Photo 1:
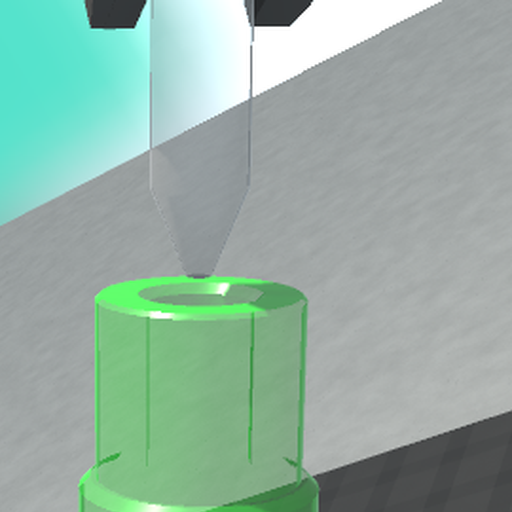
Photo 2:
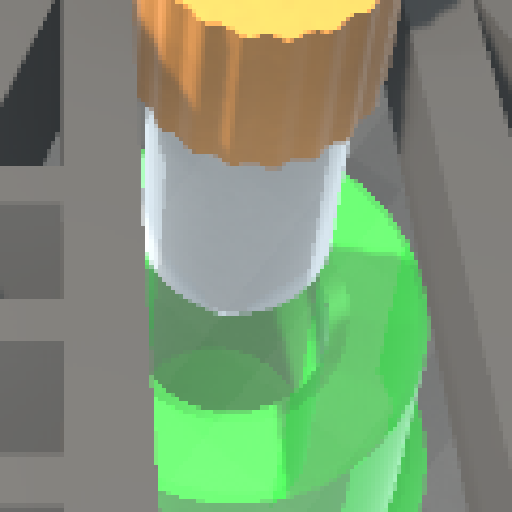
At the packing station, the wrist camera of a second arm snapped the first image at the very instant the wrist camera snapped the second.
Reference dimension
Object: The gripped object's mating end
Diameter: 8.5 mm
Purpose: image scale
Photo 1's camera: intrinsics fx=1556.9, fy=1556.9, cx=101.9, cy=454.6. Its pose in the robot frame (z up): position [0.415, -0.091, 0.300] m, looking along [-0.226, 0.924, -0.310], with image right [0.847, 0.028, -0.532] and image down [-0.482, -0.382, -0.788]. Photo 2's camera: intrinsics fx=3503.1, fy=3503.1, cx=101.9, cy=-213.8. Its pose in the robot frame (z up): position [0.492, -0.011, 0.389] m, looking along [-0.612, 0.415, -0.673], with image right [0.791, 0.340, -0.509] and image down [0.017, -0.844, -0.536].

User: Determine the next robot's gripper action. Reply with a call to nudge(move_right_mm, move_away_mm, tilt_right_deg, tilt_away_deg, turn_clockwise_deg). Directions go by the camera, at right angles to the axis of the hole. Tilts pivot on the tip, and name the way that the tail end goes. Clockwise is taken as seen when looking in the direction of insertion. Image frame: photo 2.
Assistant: nudge(0.2, -0.1, 0, 0, 0)
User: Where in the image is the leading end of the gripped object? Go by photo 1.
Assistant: (198, 276)
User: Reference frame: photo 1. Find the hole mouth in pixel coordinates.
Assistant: (200, 293)
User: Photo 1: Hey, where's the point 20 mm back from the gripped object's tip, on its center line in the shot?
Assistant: (201, 34)
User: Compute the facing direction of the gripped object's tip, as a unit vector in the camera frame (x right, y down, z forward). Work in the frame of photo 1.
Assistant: [0.00, 0.96, 0.29]
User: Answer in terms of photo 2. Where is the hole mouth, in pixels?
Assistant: (230, 311)
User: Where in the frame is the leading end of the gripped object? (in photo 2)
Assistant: (228, 294)
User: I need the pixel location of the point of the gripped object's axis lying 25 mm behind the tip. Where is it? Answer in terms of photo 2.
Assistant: (258, 37)
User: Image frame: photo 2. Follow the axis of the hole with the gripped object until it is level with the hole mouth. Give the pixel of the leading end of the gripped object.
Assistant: (226, 308)
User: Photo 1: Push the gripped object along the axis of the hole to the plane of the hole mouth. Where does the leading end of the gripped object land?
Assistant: (198, 293)
